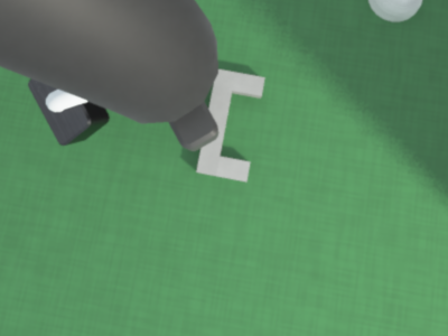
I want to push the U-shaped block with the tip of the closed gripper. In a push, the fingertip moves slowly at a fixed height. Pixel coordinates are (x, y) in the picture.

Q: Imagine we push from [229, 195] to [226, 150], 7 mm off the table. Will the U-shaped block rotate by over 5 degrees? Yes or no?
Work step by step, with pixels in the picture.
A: In the picture, it goes mostly up.
The center of mass is at [225, 123].
The push's line passes through the center of mass.
Pushing up, through the center of mass, slides it with almost no turn.
Answer: No
